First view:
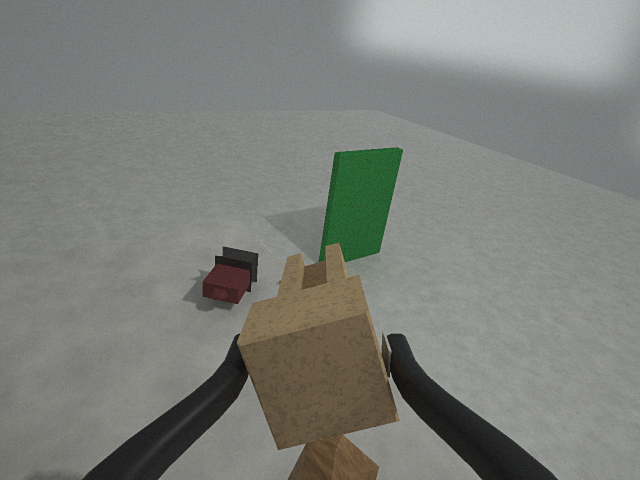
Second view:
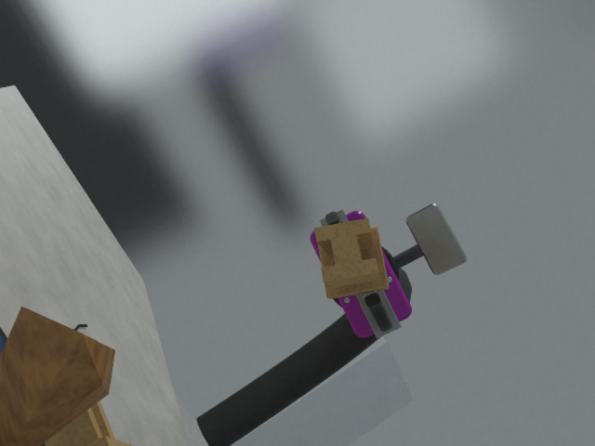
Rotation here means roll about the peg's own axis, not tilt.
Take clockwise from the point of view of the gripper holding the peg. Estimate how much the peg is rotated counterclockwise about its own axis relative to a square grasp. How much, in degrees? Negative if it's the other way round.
16
